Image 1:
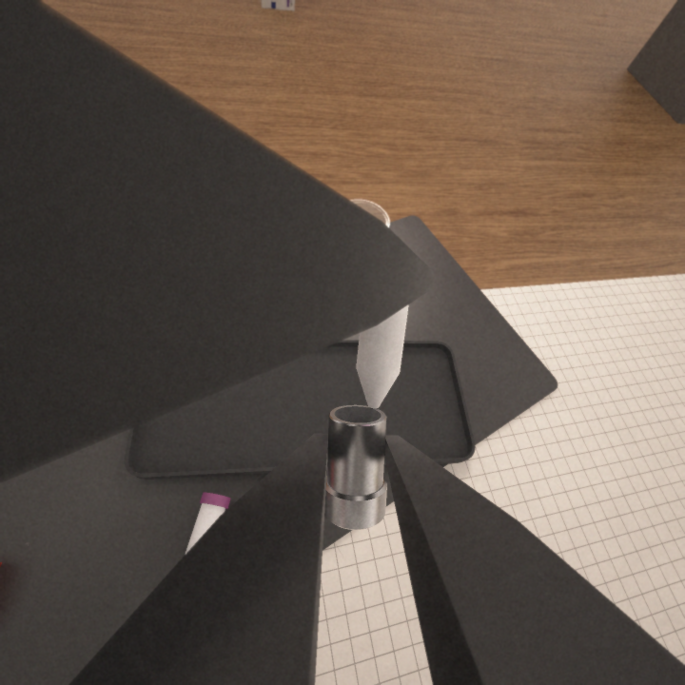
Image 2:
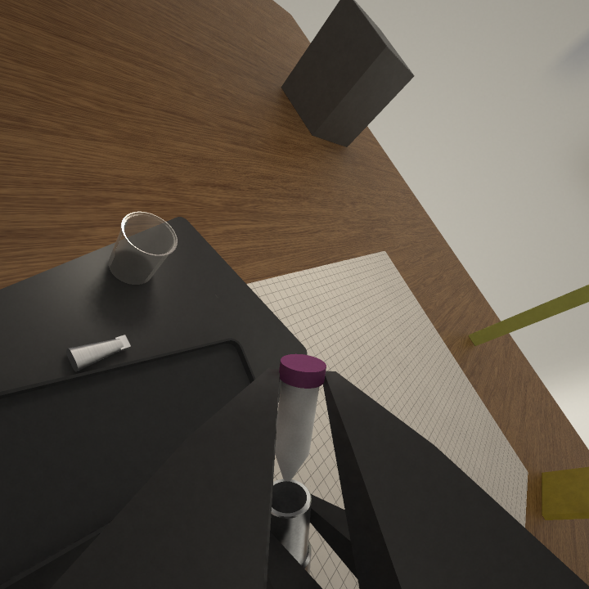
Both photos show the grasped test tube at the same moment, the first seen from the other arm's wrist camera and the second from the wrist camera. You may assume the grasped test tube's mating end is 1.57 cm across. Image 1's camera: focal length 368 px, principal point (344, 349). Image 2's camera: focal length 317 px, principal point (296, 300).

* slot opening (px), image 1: (357, 414)
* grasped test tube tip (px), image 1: (373, 406)
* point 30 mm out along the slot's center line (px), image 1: (361, 328)
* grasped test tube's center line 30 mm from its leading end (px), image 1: (383, 326)
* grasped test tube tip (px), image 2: (287, 477)
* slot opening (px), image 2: (287, 496)
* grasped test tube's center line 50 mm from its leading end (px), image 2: (302, 370)
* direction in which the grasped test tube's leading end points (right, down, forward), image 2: [-0.13, 0.97, 0.18]
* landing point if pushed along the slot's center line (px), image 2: (287, 478)
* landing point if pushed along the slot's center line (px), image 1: (373, 407)
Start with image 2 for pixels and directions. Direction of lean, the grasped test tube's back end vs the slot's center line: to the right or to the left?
right
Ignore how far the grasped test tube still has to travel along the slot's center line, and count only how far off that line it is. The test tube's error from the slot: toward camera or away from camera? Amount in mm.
Away from camera, 9.8 mm.
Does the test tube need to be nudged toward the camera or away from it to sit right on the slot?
Toward it
